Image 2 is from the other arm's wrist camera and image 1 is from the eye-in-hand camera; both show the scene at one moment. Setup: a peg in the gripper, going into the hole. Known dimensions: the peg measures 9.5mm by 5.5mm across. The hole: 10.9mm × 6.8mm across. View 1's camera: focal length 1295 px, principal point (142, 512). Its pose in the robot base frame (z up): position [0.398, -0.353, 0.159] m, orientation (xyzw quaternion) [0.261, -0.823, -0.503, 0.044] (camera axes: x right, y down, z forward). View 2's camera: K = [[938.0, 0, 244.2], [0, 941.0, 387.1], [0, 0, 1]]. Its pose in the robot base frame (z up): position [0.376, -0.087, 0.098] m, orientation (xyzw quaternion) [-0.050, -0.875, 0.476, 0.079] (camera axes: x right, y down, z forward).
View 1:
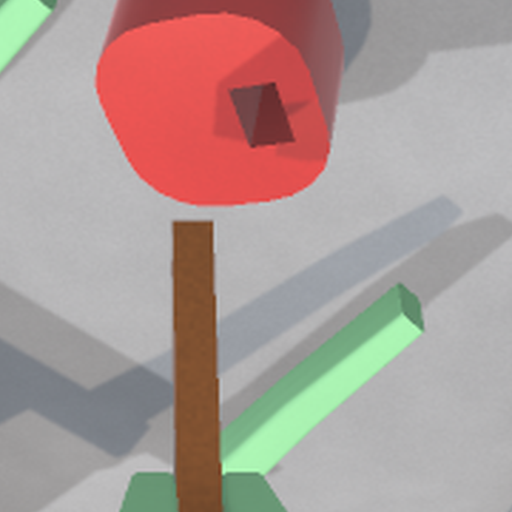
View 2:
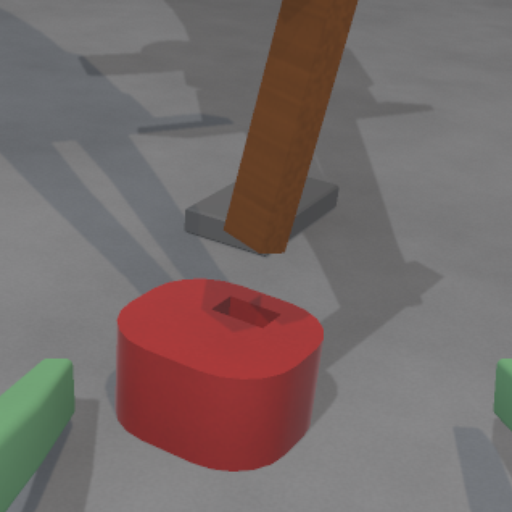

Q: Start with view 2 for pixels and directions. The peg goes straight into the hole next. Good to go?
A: No. Tilt the peg's back end 9° left and 6° towards the camera, pivoting on its tip. Roll it 21° counterclockwise, as seen from its back end. Shift the peg 10.2 mm away from the camera. Then push it straight in.
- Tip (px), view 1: (191, 242)
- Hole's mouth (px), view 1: (262, 116)
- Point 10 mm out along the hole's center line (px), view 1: (251, 167)
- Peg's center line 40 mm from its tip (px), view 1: (197, 492)
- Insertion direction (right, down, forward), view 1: [0.19, -0.85, 0.49]
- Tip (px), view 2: (253, 241)
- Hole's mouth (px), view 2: (246, 311)
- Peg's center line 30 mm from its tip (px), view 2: (305, 51)
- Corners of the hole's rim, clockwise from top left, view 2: (211, 309), (230, 296), (281, 314), (262, 328)
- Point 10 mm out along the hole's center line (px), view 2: (251, 261)
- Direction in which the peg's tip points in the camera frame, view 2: [-0.25, 0.87, 0.43]
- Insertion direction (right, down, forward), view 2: [-0.09, 0.84, 0.53]
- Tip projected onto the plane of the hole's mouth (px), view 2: (243, 339)
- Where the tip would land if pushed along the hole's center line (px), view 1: (212, 149)
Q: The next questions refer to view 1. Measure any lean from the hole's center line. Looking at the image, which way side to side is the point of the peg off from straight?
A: Left
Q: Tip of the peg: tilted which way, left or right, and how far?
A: 11° to the left
